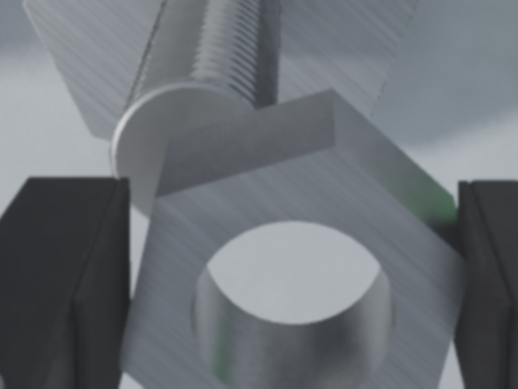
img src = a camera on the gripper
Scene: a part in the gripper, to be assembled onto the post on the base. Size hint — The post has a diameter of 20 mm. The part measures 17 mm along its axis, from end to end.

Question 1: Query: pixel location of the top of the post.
(191, 160)
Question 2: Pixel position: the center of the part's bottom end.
(294, 240)
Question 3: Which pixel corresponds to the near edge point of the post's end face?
(198, 87)
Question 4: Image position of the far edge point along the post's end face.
(185, 230)
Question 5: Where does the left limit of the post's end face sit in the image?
(115, 152)
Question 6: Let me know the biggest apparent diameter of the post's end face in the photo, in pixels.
153 px
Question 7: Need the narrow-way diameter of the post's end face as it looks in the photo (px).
143 px
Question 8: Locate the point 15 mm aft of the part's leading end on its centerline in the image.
(293, 306)
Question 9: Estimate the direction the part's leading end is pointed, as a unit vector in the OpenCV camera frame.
[-0.01, -0.22, 0.98]
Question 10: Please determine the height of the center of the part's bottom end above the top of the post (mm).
10.4 mm
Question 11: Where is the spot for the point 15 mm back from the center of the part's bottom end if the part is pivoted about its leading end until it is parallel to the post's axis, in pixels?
(293, 306)
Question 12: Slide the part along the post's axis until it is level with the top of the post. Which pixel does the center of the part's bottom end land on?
(294, 201)
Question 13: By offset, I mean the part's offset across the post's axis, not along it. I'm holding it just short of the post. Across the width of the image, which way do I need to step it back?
To the left.
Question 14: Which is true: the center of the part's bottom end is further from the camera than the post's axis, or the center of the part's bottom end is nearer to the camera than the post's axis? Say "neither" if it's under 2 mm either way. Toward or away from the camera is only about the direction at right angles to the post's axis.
Further
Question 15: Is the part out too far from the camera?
Yes
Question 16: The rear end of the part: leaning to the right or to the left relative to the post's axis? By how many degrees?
0 deg
